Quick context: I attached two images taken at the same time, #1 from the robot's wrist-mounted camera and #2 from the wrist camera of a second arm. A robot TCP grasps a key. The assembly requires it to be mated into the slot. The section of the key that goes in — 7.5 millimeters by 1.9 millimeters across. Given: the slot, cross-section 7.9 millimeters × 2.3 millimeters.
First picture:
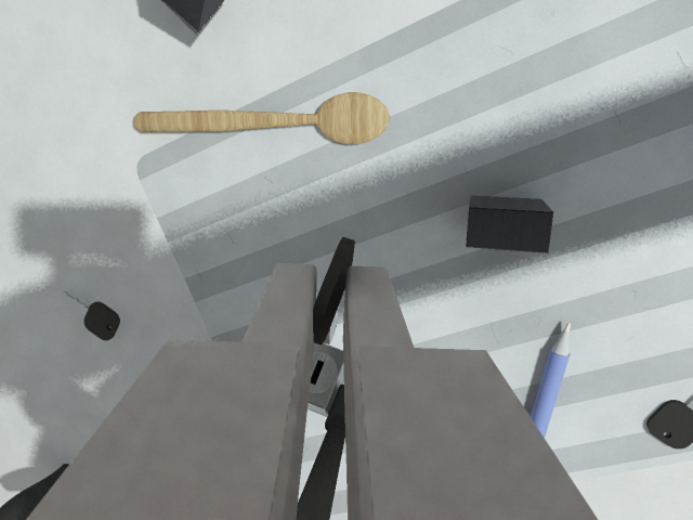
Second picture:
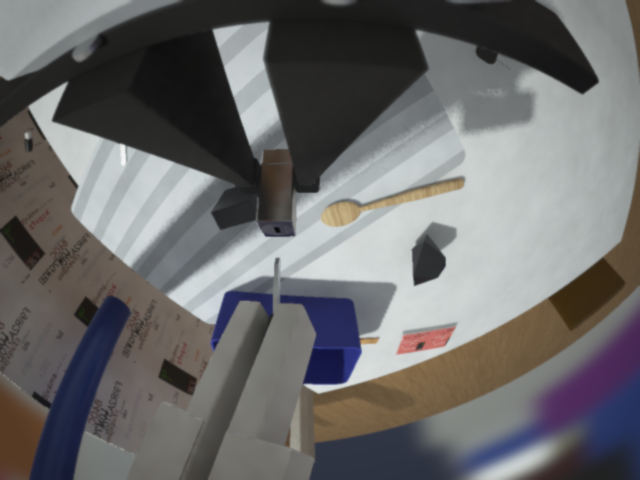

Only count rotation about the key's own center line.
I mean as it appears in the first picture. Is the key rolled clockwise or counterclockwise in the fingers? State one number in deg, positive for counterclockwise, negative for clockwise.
-18
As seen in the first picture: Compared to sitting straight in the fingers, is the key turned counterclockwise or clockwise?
Clockwise
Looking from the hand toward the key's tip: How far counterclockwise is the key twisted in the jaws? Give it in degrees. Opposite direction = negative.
-18
